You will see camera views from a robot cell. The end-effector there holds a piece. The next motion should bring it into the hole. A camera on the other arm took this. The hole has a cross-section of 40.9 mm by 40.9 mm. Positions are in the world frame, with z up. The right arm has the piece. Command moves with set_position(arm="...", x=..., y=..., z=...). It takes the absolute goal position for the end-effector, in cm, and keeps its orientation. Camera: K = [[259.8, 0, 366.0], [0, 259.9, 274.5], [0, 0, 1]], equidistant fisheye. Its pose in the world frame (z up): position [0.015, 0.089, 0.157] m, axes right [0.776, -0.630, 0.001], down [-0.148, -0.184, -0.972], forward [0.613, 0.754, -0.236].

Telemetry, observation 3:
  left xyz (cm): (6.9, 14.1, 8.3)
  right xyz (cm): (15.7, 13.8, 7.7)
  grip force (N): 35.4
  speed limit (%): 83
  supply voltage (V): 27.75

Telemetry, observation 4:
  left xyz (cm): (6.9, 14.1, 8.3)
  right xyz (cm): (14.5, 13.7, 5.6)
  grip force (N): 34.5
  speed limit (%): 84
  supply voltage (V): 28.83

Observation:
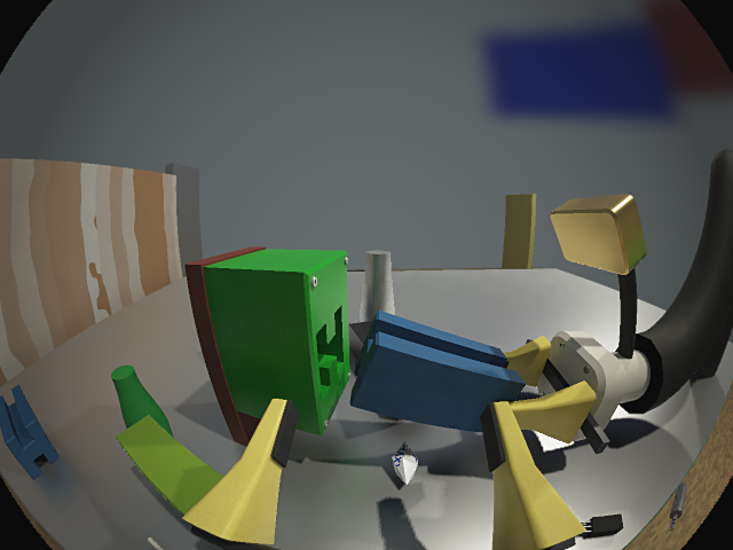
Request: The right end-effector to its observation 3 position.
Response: set_position(arm="right", x=15.7, y=13.8, z=7.7)
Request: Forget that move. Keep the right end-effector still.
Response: set_position(arm="right", x=14.5, y=13.7, z=5.6)
